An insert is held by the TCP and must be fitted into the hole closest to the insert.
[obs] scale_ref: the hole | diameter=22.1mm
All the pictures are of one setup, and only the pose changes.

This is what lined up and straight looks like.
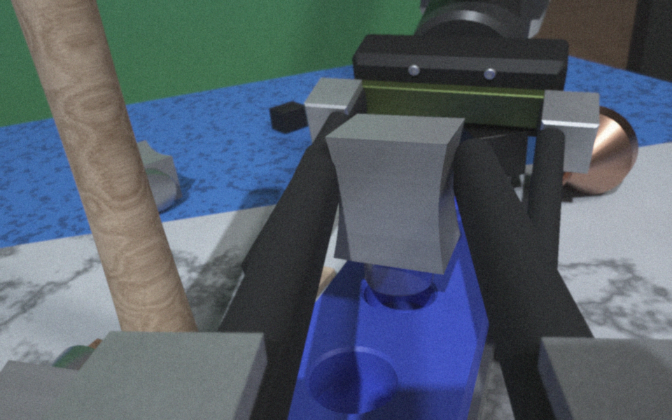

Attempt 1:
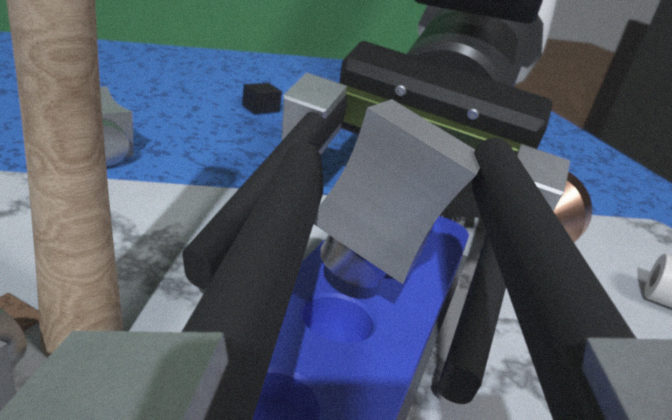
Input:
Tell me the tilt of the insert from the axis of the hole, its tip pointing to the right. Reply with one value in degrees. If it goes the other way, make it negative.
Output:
-15
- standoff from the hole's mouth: 13.3 mm

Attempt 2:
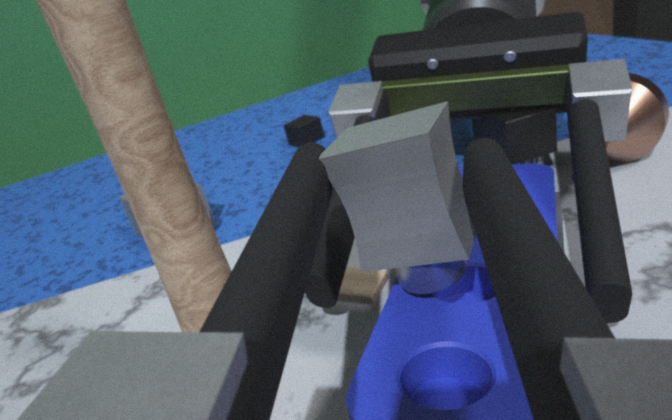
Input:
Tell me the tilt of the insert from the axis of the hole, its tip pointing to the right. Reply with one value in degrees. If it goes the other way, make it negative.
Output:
+10
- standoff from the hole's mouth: 4.8 mm

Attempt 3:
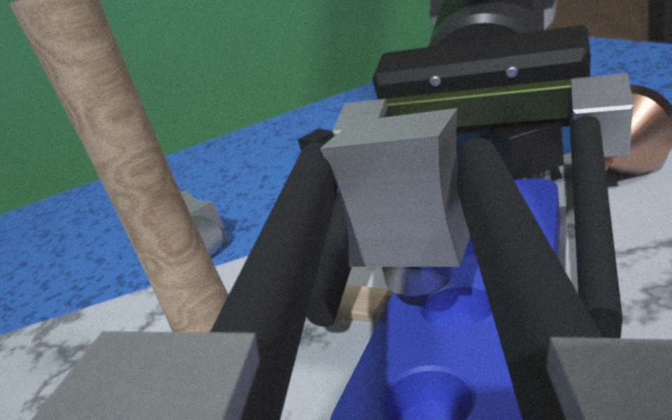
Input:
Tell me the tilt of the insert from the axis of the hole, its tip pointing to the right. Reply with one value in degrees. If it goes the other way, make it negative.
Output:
0
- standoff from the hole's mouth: 11.3 mm

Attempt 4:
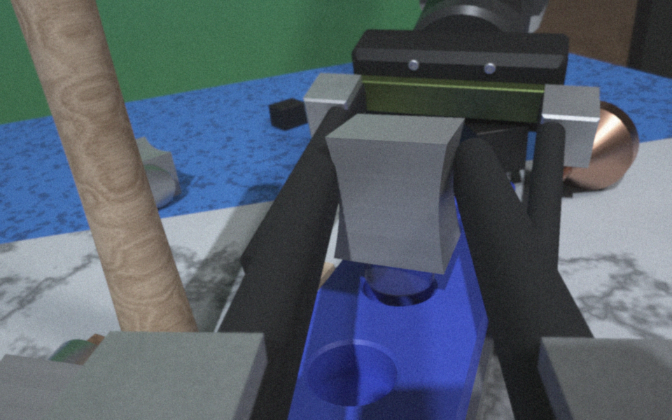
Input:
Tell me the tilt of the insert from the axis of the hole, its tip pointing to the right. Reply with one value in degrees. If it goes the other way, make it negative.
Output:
0
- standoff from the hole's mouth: 2.2 mm

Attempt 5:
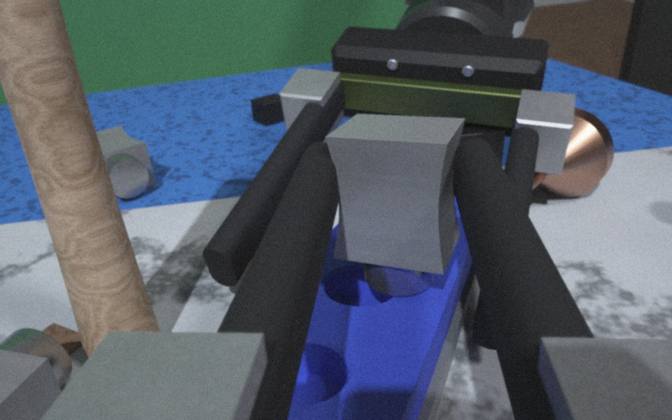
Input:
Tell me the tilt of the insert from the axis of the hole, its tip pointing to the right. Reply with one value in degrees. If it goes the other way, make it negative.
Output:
+2
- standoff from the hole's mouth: 0.8 mm

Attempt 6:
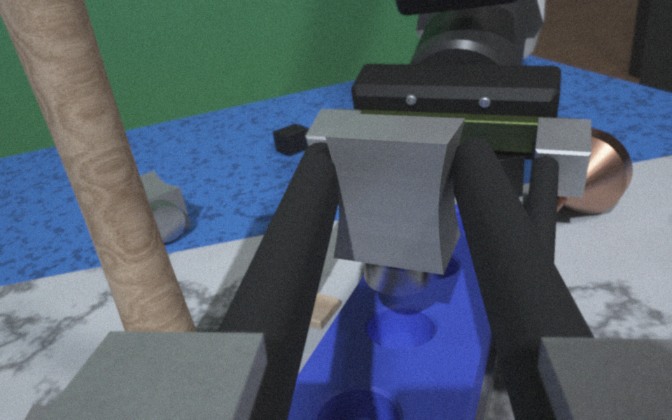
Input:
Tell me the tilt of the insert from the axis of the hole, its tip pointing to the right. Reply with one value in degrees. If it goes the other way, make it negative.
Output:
-2
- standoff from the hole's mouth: 19.2 mm
